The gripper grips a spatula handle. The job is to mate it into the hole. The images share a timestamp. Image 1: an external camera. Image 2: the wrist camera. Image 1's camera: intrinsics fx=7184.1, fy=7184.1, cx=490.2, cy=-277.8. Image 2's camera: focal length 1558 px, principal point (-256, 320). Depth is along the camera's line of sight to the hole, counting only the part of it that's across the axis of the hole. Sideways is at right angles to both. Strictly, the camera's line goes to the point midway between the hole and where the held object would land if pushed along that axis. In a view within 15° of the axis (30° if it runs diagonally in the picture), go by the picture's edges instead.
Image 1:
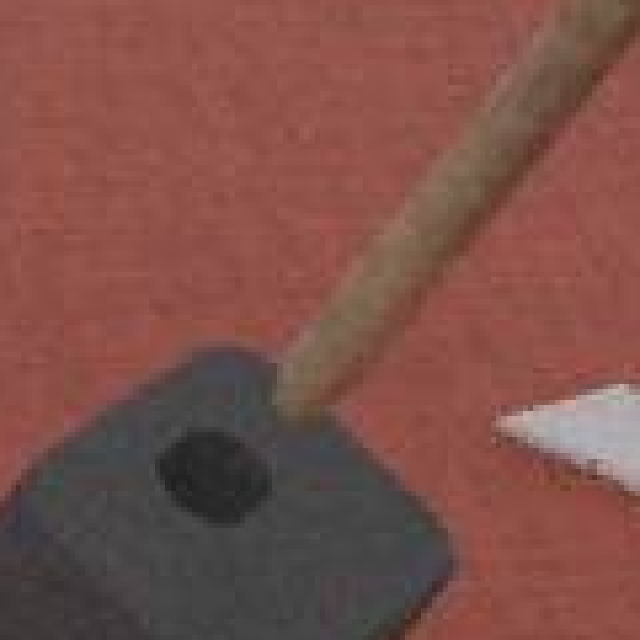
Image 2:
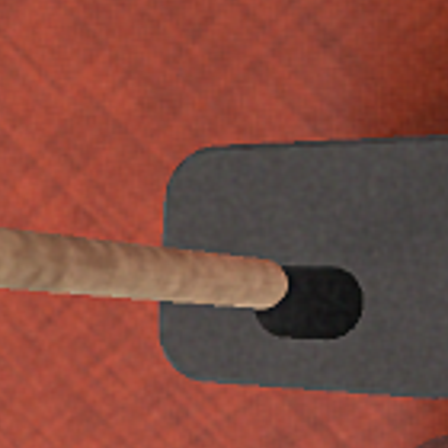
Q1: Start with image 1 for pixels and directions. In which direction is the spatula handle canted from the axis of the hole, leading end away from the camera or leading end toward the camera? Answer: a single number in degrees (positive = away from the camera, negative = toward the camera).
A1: 0
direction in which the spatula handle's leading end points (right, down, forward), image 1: [-0.54, 0.71, 0.44]
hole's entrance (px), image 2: (307, 302)
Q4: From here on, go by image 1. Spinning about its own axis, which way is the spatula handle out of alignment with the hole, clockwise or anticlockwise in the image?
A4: It's out clockwise.
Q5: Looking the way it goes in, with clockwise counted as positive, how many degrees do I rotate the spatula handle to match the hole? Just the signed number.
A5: -4
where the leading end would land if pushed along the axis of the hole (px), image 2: (308, 288)
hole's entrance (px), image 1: (215, 476)
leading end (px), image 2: (262, 283)
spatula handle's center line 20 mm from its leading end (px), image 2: (154, 273)
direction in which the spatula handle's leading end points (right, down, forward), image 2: [0.73, 0.03, 0.69]
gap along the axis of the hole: 9.8 mm
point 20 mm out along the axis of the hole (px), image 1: (358, 294)
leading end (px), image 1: (299, 401)
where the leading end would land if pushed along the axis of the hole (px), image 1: (229, 490)
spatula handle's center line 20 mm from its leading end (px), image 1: (445, 216)
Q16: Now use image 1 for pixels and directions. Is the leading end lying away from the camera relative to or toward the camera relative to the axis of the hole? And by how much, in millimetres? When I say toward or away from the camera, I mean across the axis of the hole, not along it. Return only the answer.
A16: 0.3 mm toward
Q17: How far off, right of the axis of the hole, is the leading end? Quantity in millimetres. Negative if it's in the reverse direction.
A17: 1.4
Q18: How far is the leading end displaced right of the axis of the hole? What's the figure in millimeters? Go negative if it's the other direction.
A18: 1.4
